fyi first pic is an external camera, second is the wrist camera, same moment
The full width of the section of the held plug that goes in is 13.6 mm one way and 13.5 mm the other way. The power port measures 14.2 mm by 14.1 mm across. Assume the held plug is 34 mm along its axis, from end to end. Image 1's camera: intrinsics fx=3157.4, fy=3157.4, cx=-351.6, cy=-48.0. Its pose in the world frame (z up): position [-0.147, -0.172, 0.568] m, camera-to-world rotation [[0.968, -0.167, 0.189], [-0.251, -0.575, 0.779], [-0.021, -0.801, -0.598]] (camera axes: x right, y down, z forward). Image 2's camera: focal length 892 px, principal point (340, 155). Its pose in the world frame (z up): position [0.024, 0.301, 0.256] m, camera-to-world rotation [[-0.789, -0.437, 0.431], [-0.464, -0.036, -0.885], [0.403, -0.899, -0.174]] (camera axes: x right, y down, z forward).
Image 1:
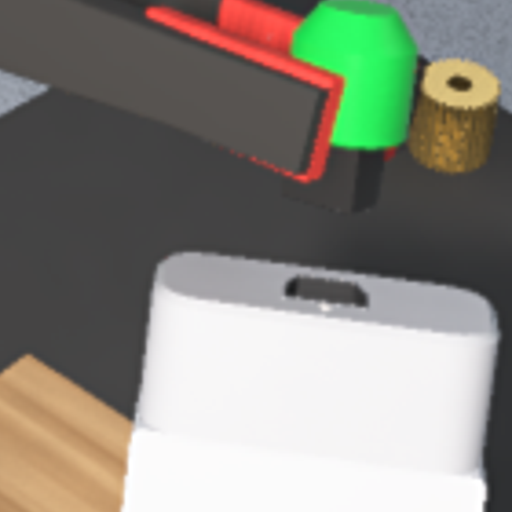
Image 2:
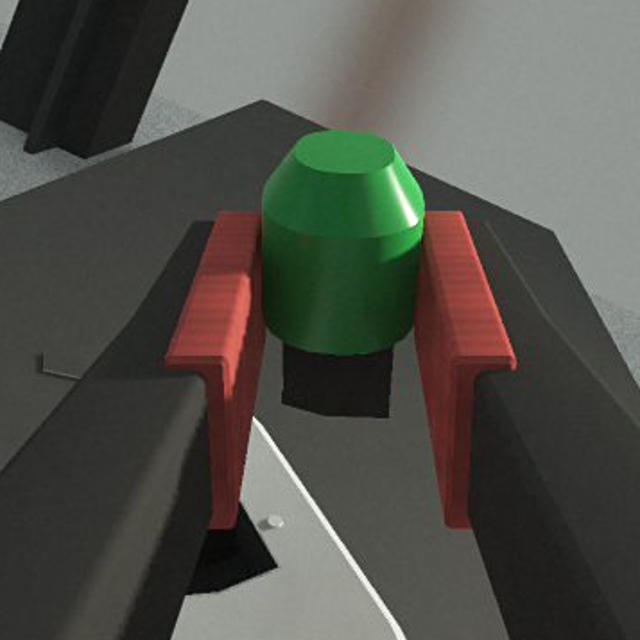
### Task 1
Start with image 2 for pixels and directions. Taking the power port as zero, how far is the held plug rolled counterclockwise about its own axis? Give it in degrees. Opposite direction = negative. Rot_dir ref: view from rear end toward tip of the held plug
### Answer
-29
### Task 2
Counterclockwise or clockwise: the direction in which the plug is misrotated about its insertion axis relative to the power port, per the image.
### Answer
clockwise
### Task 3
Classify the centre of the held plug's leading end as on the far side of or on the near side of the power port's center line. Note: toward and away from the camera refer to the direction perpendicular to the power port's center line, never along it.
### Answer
Far side
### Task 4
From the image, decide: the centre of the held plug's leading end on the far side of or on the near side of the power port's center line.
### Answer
Far side
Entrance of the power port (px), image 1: (326, 290)
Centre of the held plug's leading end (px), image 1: (335, 199)
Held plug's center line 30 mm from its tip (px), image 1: (357, 29)
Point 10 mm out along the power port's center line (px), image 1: (333, 236)
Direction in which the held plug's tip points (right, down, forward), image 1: [-0.08, 0.97, 0.21]
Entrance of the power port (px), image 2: (208, 548)
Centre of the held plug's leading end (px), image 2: (335, 383)
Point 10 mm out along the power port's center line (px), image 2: (206, 492)
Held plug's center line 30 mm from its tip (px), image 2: (343, 180)
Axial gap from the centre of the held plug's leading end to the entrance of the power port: 21.9 mm
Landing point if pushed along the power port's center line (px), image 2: (329, 507)
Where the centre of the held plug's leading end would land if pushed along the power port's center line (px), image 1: (319, 320)
